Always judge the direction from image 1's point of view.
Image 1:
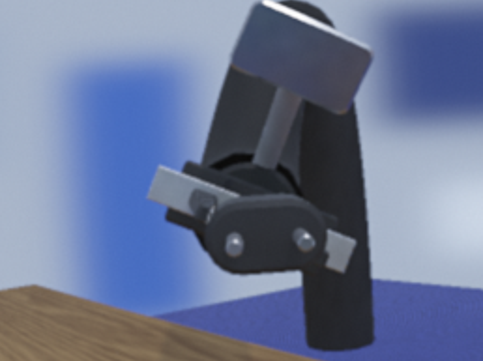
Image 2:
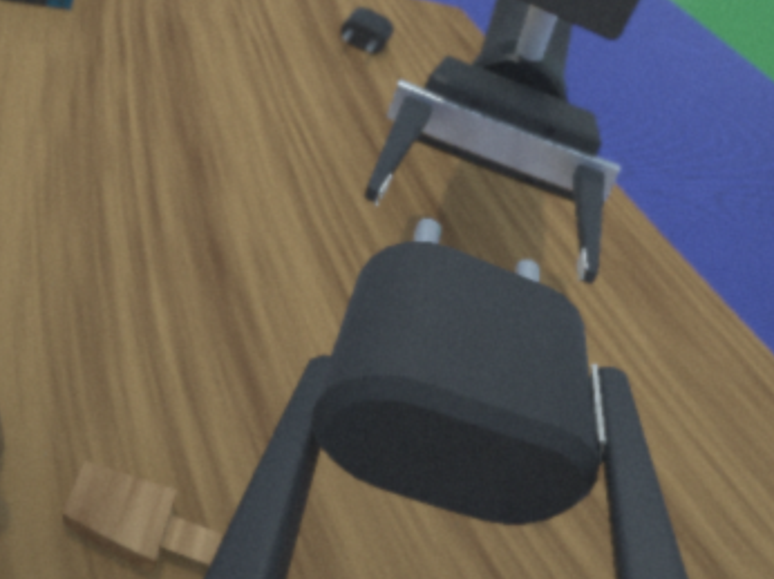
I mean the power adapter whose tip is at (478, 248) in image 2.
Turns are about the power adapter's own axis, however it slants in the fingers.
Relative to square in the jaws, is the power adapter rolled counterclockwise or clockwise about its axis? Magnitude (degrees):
counterclockwise, 25.0°

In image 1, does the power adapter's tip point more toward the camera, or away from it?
toward
